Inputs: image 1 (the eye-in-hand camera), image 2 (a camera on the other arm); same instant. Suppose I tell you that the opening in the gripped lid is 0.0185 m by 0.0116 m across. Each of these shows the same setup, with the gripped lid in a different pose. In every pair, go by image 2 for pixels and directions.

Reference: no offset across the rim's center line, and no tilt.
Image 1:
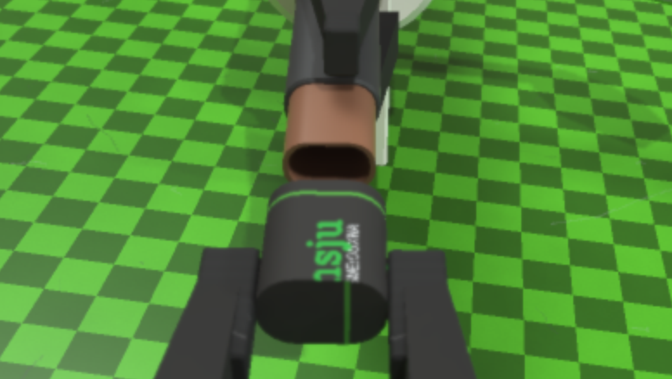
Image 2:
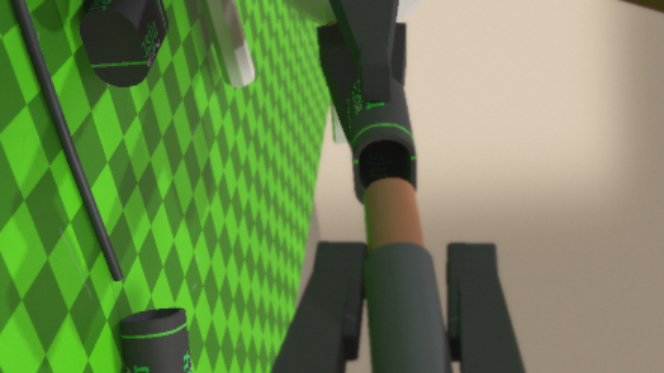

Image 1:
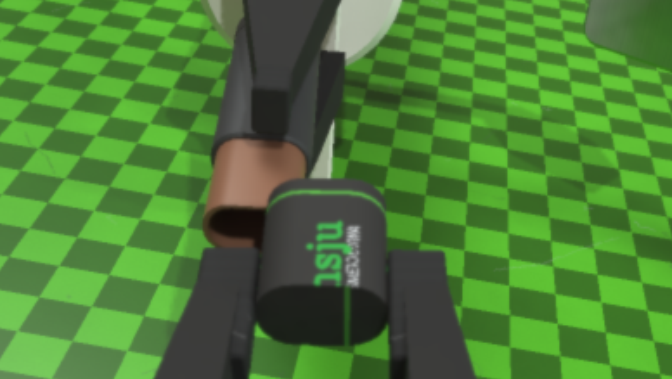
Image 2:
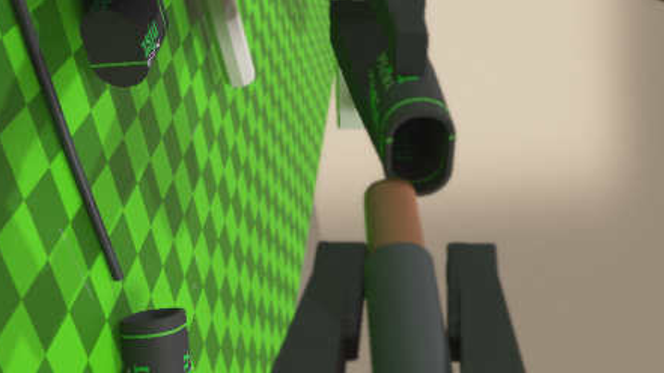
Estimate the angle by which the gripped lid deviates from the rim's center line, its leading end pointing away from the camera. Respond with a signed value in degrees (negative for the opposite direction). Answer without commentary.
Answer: 0
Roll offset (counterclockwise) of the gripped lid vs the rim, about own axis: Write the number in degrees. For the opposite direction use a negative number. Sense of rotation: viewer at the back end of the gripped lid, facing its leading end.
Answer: 3
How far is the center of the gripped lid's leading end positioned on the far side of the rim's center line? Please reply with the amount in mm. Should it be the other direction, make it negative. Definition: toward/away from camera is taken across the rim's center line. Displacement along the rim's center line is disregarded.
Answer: -12.8
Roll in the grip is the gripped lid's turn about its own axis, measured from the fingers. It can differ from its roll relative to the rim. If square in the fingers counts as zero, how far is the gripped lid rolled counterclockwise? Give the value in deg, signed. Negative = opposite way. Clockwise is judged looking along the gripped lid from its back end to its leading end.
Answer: 0
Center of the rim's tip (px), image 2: (390, 212)
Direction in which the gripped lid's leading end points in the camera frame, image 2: [0.18, 0.65, -0.74]
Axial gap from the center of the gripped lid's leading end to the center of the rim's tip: 0.5 mm

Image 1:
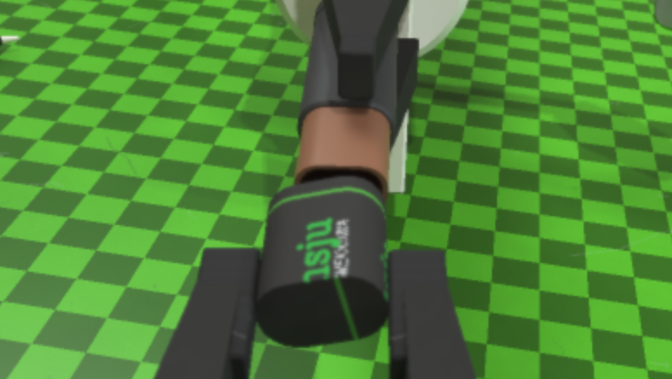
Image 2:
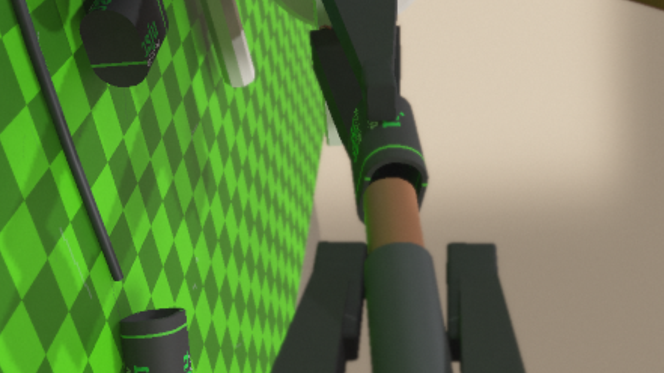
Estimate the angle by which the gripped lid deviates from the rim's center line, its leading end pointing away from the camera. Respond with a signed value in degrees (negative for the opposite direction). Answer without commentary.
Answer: 2
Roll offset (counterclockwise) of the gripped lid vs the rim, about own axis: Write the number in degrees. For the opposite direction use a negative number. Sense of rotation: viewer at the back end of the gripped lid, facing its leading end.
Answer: 13
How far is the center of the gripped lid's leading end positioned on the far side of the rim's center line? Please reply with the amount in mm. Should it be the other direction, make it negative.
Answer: 2.2
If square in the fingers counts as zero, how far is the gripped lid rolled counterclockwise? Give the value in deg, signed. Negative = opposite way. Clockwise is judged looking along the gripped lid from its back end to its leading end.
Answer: 13
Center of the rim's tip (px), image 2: (390, 212)
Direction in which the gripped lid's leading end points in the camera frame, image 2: [0.16, 0.67, -0.72]
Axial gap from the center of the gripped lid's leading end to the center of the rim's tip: 8.3 mm
